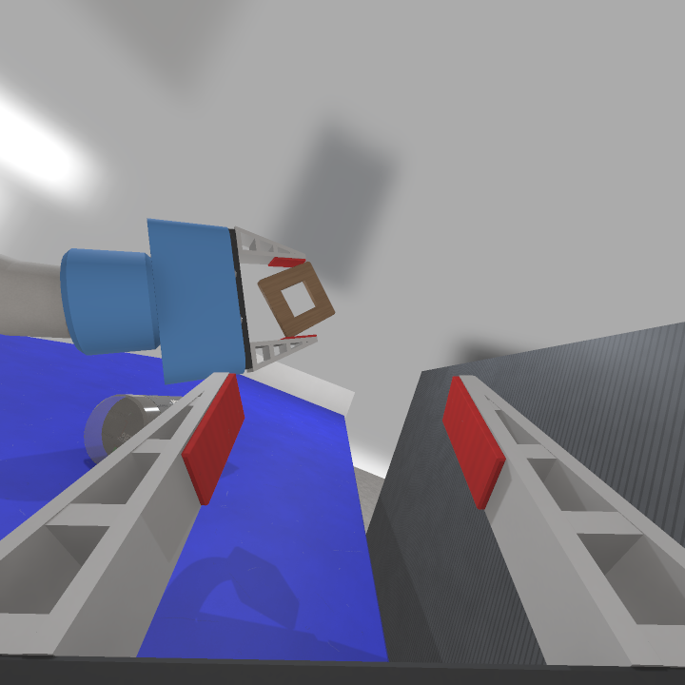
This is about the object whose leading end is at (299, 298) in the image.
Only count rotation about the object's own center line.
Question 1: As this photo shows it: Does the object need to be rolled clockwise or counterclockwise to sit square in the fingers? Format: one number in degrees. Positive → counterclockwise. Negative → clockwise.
-21.8

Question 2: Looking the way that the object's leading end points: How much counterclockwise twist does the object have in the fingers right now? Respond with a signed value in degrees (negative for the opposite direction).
-21.8

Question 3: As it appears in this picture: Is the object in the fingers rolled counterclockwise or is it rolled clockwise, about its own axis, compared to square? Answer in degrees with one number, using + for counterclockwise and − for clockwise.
21.8
